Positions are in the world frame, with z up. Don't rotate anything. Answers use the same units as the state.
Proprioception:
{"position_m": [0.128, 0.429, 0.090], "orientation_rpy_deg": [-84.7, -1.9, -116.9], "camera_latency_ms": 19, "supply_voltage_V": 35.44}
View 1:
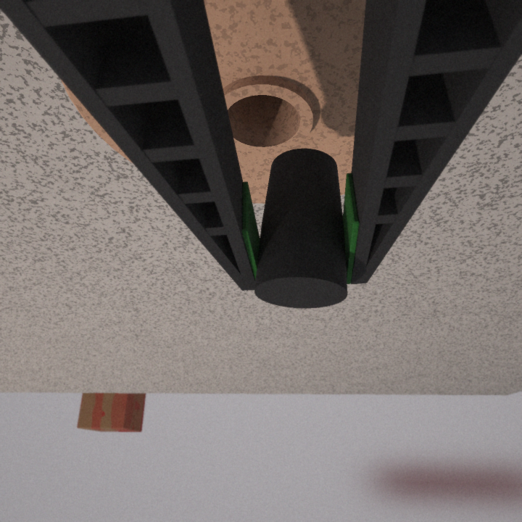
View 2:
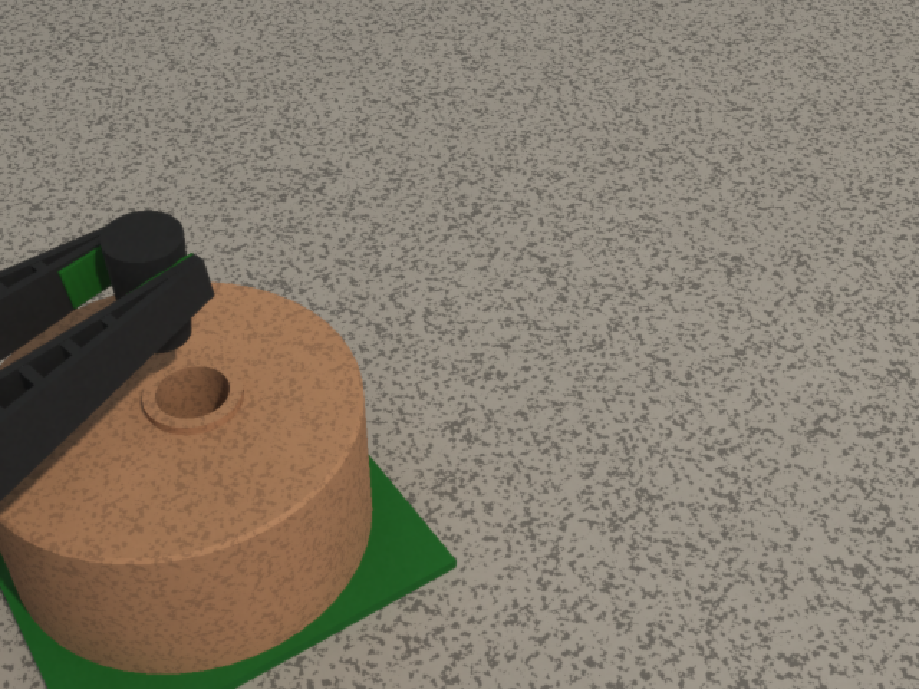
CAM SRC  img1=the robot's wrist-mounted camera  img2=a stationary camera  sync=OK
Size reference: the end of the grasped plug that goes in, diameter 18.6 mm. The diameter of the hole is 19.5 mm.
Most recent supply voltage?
35.44 V

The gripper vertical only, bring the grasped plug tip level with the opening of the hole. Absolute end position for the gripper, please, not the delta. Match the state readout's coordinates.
[0.128, 0.429, 0.075]

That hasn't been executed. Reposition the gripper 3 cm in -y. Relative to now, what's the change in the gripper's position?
[0.000, -0.030, 0.000]
